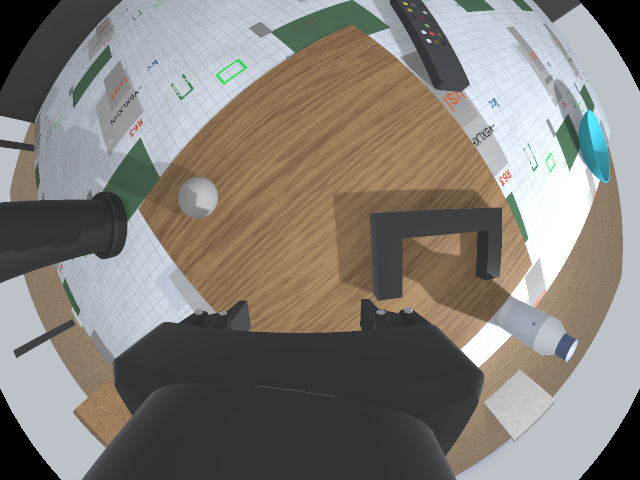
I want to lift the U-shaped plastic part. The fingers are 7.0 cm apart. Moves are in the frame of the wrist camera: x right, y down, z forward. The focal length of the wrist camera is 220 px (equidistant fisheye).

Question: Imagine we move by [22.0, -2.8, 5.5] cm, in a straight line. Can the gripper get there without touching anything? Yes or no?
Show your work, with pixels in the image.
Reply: Path of the gripper's tip: [303, 315] to [506, 255]
Height above the table: 8.4 cm to 2.9 cm
Nothing is in the way.
Answer: Yes
